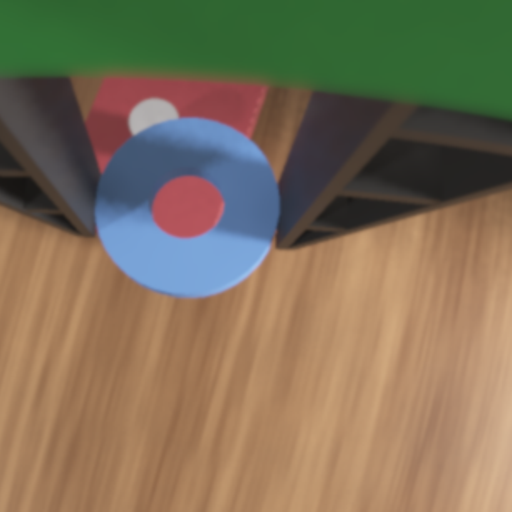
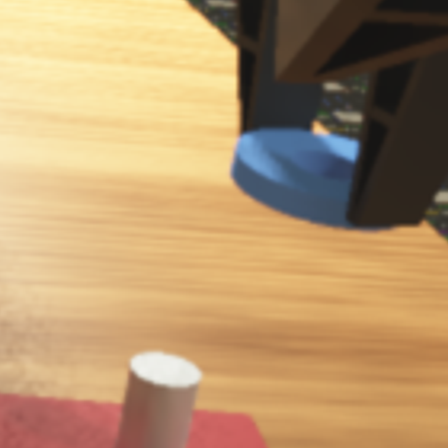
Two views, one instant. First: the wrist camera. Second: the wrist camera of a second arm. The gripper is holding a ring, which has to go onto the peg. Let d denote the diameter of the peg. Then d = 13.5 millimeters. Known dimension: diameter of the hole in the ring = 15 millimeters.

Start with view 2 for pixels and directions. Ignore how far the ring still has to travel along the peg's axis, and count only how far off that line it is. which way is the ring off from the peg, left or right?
right

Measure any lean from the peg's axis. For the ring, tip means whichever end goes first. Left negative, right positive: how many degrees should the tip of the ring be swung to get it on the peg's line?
2°

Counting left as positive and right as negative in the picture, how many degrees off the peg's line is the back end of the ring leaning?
-2°

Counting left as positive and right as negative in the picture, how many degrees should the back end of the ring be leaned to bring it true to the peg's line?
2°

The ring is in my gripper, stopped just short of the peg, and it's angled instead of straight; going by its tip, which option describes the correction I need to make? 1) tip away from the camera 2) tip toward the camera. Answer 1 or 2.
2

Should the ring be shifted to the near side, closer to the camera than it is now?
Yes

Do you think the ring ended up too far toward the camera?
No

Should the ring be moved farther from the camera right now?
No
